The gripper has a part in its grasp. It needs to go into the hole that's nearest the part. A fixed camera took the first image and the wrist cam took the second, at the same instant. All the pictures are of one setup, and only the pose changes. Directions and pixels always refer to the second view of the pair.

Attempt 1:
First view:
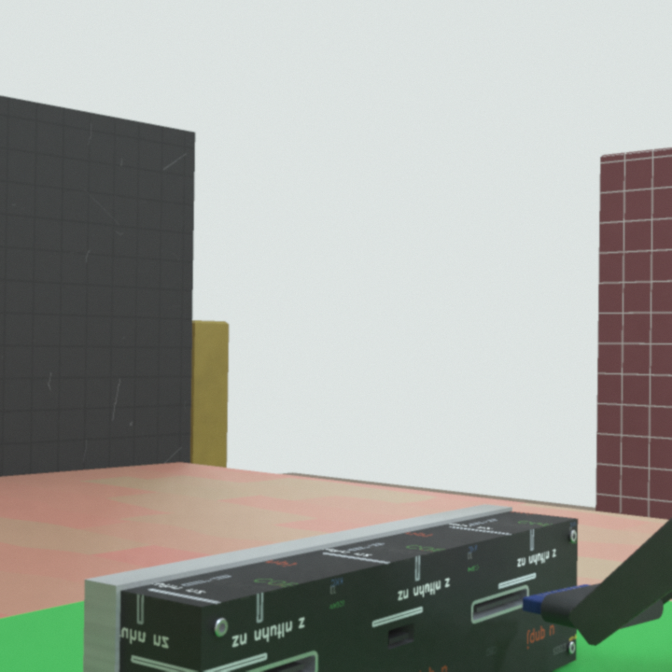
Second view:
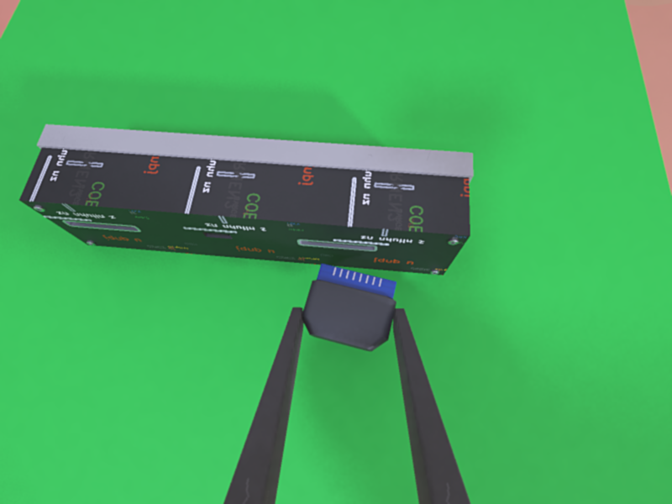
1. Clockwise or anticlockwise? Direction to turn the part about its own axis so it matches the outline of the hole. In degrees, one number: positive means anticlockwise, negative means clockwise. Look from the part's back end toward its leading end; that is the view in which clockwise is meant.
0

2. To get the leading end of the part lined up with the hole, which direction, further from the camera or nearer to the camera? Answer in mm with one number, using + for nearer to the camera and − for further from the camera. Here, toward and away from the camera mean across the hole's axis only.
-2.6

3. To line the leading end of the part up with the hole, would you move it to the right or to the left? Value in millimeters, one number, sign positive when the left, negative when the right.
10.6
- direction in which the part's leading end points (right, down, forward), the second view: [0.26, -0.90, 0.35]

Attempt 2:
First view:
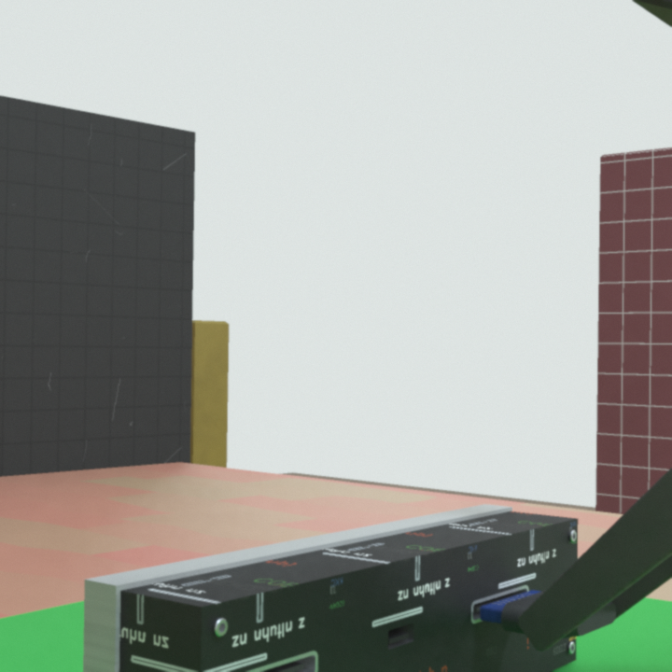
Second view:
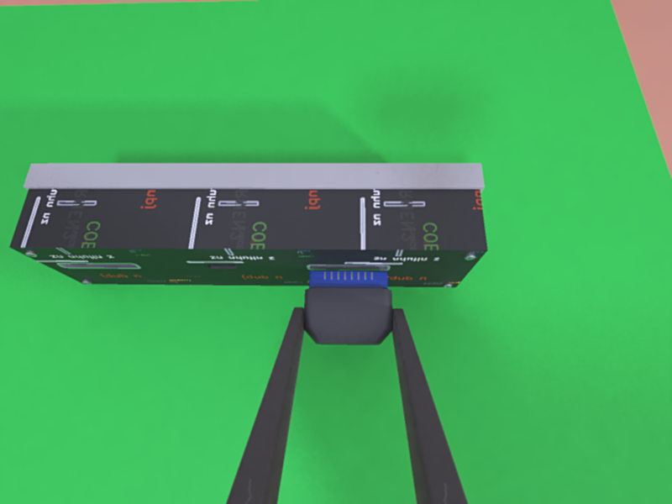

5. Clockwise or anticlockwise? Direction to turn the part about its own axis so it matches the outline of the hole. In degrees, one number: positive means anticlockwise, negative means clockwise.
0

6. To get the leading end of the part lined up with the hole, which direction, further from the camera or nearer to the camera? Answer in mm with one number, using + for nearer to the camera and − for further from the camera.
0.0

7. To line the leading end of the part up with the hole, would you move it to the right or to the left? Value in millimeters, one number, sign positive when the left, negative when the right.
0.0
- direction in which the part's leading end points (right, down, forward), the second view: [0.02, -0.93, 0.37]

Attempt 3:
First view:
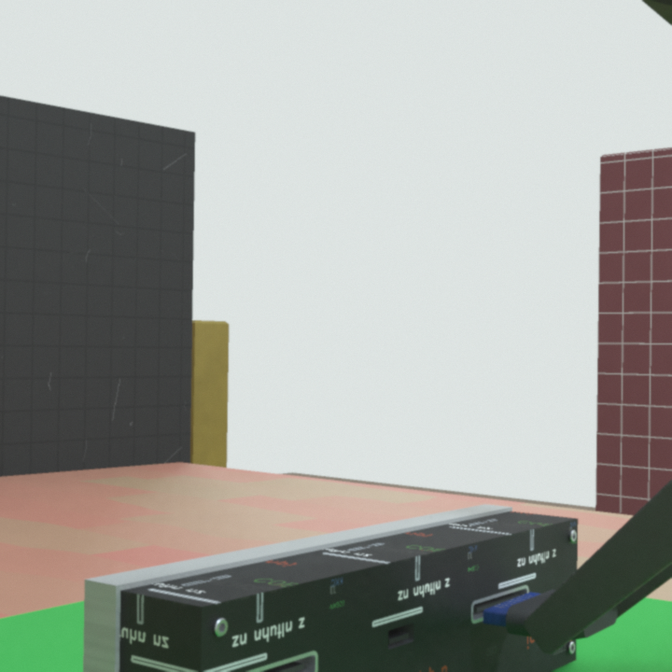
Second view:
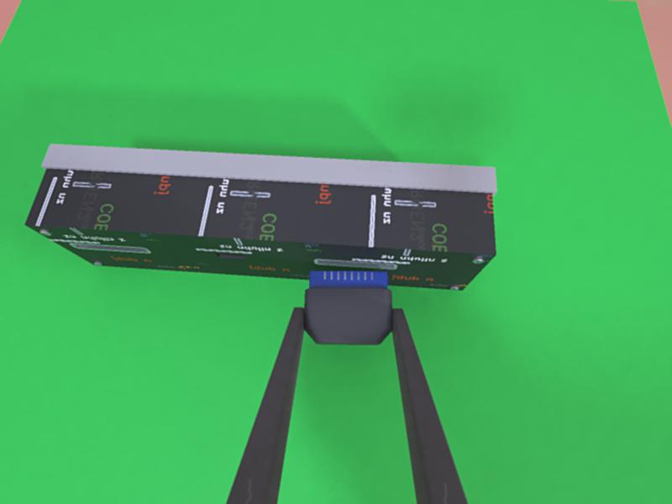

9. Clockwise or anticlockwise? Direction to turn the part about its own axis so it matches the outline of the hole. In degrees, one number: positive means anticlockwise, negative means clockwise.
0

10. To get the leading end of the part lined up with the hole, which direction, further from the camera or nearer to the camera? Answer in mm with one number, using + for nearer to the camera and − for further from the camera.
0.2

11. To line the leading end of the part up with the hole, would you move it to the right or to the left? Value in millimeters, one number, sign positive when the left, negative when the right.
-2.9
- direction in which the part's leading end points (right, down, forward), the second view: [0.02, -0.93, 0.37]

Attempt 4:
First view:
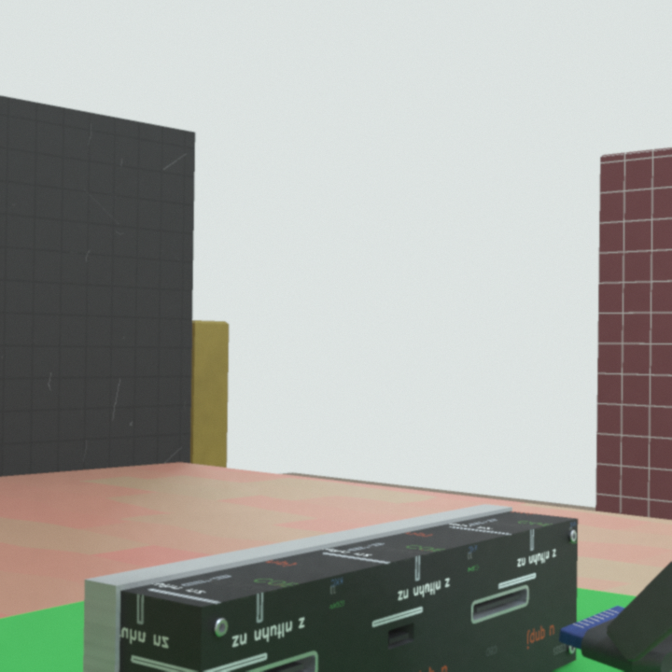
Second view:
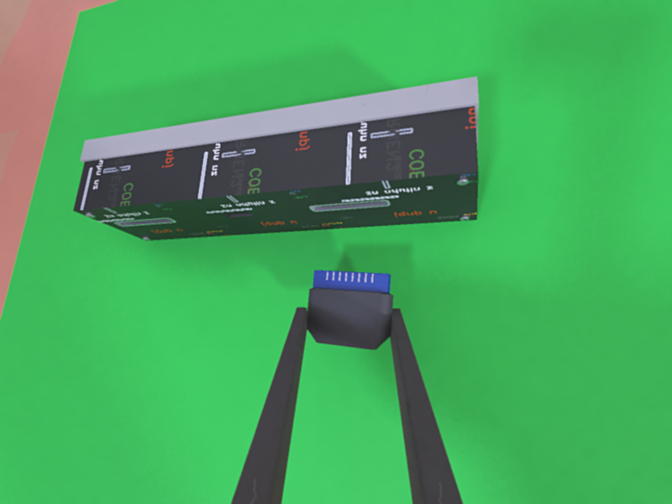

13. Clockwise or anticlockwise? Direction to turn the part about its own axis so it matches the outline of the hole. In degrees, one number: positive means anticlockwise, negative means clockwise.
-4

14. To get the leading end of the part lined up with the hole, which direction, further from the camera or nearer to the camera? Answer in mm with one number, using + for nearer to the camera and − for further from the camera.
1.4

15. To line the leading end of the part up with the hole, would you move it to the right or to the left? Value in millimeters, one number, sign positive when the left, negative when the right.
2.2
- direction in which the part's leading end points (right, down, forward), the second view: [0.08, -0.99, 0.13]

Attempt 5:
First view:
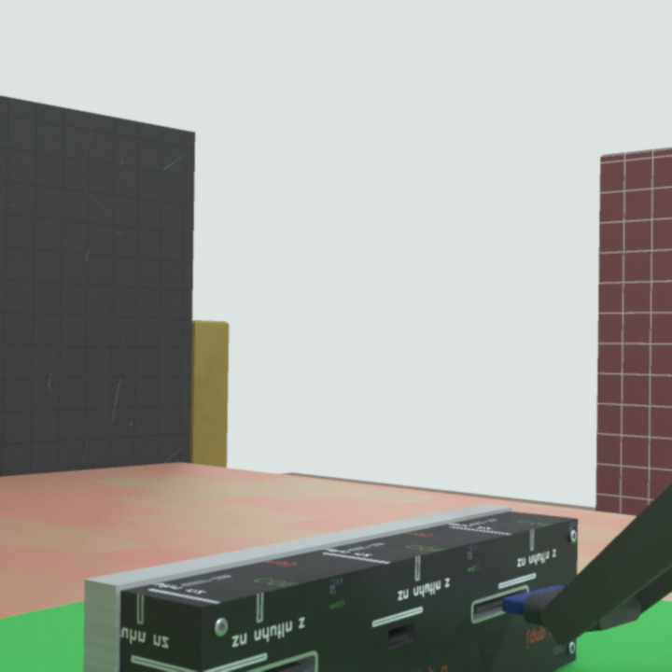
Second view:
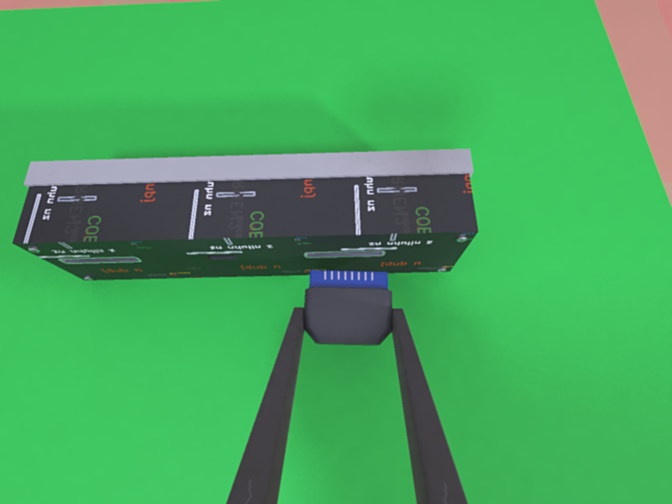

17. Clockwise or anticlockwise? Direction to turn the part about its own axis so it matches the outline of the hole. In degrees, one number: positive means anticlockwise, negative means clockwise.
1

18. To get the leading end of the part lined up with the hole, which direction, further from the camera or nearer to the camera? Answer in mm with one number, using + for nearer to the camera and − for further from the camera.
-2.9

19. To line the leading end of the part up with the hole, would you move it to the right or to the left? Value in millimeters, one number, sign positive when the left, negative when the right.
1.6
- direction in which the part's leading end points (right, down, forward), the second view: [0.02, -0.94, 0.35]
